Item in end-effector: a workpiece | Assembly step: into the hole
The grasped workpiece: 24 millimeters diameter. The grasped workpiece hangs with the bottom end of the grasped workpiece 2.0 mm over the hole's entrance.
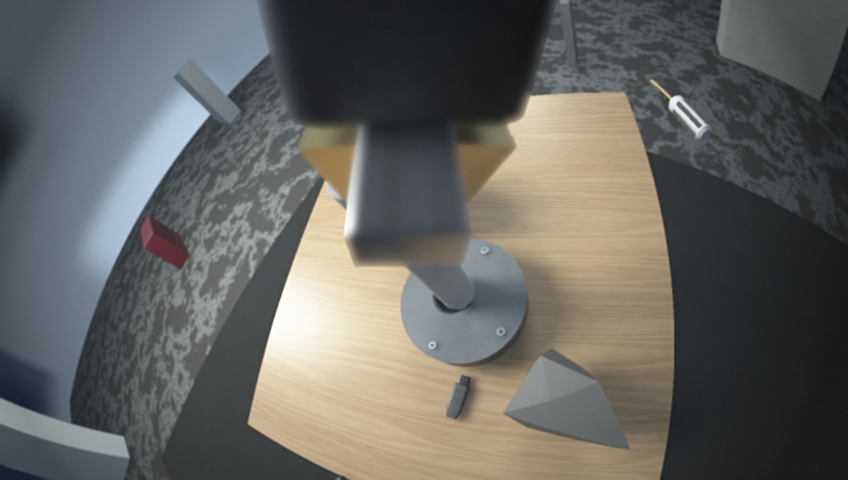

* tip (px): (457, 292)
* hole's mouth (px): (452, 294)
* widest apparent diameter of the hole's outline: 38 px
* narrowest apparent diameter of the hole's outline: 34 px
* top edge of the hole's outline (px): (451, 277)
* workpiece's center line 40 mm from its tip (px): (438, 270)
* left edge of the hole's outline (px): (434, 297)
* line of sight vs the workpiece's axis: 25°
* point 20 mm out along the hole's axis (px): (443, 284)
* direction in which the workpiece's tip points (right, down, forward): [0.38, 0.46, 0.80]
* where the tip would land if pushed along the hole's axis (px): (458, 293)
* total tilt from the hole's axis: 0°
